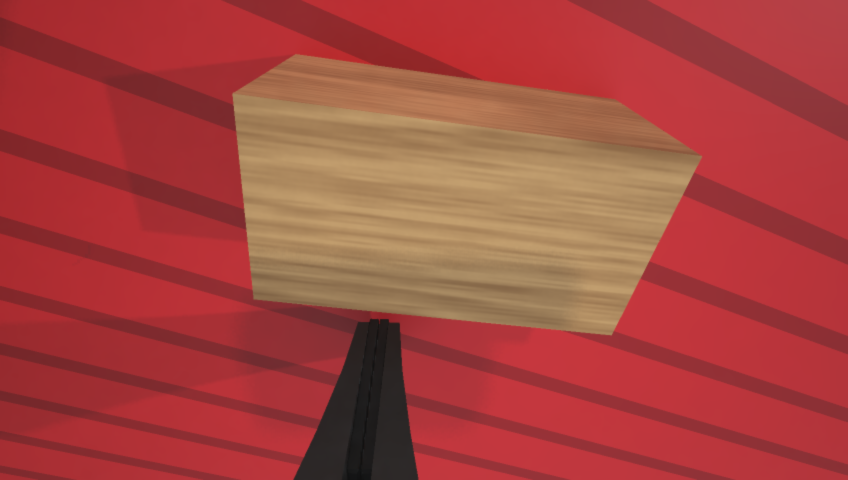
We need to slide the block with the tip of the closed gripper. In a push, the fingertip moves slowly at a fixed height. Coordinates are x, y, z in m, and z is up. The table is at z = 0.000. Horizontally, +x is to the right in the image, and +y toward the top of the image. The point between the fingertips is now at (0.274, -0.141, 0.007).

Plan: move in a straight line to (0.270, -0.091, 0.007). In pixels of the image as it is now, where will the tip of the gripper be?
(342, 162)

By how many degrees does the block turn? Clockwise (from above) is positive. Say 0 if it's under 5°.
39

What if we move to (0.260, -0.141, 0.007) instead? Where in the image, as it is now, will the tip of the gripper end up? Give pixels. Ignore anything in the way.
(326, 343)

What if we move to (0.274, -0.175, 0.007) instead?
(386, 423)
